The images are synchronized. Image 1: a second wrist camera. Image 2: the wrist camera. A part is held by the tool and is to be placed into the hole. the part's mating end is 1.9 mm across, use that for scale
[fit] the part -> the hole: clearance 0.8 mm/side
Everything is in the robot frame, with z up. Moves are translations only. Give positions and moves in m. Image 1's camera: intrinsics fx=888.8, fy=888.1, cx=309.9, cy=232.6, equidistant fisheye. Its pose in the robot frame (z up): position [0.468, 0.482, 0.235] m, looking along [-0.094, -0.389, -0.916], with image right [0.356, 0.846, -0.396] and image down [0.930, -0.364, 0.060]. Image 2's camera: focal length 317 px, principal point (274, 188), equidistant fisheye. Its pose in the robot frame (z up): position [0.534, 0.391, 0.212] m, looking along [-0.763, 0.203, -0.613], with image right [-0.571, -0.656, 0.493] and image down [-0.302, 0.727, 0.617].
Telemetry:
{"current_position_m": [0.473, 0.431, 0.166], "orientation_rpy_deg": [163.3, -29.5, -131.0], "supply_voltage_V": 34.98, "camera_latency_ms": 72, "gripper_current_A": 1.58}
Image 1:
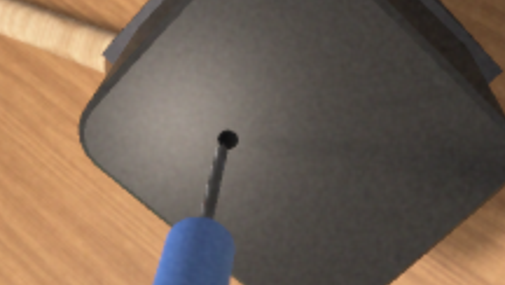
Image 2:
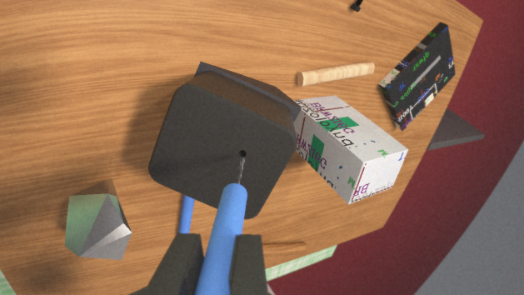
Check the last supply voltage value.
34.98 V
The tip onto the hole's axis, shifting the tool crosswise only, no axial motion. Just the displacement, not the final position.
[0.001, 0.000, 0.000]
